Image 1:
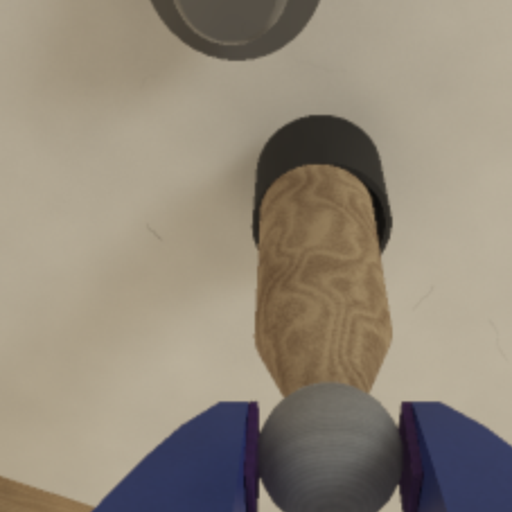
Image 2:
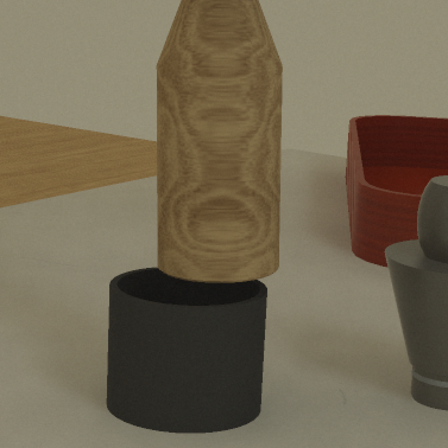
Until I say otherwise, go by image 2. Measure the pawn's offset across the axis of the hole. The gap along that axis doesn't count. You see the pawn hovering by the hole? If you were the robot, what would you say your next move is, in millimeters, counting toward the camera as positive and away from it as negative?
+0.9 mm
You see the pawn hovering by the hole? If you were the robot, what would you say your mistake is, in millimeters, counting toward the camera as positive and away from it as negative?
-0.9 mm
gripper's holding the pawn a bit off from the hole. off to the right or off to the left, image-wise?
to the right
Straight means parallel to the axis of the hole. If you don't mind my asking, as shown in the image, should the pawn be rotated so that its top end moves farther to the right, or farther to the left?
Its top end should move 2° farther to the right.
